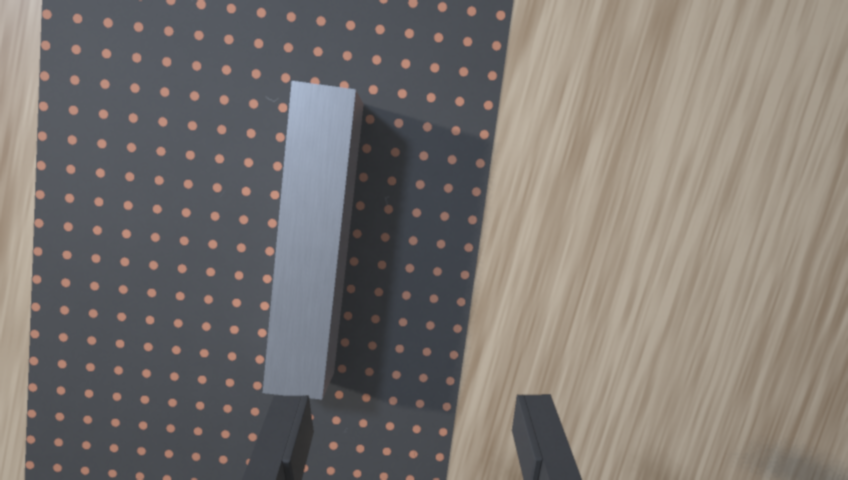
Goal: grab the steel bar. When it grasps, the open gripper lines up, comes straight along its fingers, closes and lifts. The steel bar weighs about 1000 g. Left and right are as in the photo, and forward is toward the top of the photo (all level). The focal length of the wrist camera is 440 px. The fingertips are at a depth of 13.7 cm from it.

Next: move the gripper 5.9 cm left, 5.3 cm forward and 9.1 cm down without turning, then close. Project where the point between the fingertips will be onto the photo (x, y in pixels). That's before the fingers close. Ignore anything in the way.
(296, 224)

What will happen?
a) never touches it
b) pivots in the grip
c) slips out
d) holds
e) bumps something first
d

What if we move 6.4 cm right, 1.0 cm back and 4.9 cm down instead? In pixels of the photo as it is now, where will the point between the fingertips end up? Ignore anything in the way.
(562, 377)

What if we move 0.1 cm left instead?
(409, 412)

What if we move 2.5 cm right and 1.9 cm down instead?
(482, 384)

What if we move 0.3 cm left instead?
(403, 412)

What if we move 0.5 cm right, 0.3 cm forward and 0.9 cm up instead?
(429, 419)

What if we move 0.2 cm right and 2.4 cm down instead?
(418, 380)

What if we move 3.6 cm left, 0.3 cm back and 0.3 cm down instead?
(301, 416)

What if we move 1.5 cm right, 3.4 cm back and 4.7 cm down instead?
(448, 433)
